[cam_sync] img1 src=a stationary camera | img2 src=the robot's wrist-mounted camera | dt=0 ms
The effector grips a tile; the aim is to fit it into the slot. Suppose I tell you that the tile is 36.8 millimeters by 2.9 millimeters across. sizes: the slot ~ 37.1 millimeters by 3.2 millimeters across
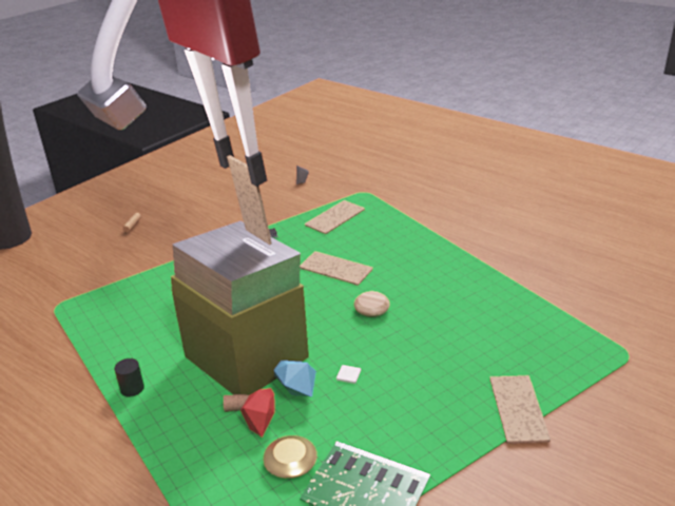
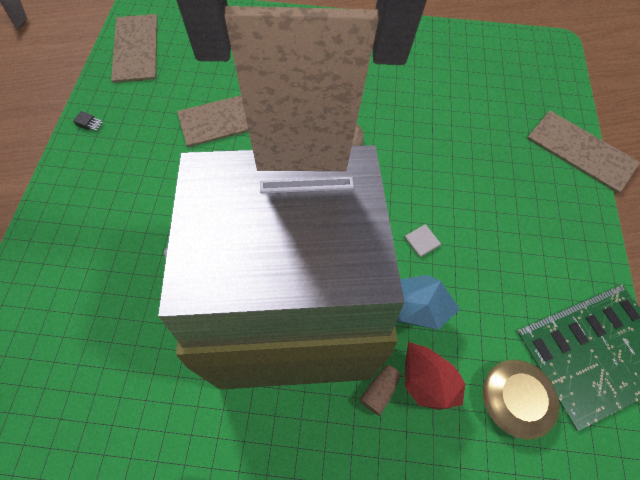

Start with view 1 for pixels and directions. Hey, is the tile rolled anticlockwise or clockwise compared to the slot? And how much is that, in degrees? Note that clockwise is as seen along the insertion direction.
clockwise, 3°

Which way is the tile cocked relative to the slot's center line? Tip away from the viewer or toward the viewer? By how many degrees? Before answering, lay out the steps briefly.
If it were straight, the tile would be seen about 63° from end-on
It's seen about 54° from end-on
Its rear end leans 63 - 54 = 9° toward the viewer, so its tip points away from the viewer
=> away, 9°

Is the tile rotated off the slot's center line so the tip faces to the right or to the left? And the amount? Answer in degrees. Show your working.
Tip at [258, 237]
50 mm back along its center line: [247, 192]
If it were straight, that would be at [258, 186]
The difference has a component of 10.6 px to the left
At about 1.15 px/mm, that's 10.6 / 1.15 = 9.2 mm
Its rear end leans asin(9.2 / 50) = 11° that way, so its tip points to the right
=> right, 11°

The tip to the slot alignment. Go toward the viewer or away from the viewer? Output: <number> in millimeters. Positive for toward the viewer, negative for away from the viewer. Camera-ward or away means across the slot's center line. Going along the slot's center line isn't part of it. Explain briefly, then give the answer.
View 1: tip at [258, 237], slot at [258, 246]
View 2: tip at [301, 168], slot at [306, 183]
Let g be the gap along the axis, d the offset away from view 1's camera, and s the offset to the right in view 1
s ≈ 0.0 mm
In view 1 it looks 8.3 mm out along the axis: 0.89 g + 0.46 d = 8.3
In view 2 it looks -1.8 mm across the axis (right is positive): -0.79 d + 0.61 s = -1.8
Solving: g = 8.1 mm, d = 2.3 mm
=> 2.3
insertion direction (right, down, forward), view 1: [-0.05, 0.88, 0.47]
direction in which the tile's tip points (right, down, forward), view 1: [0.12, 0.77, 0.62]
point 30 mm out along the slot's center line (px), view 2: [305, 130]
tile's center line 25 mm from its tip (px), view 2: [301, 135]
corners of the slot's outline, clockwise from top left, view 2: [263, 182], [349, 178], [350, 184], [263, 188]
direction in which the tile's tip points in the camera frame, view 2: [-0.04, 0.31, 0.95]
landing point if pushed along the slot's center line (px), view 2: [302, 181]
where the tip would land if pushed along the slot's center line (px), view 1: [258, 245]
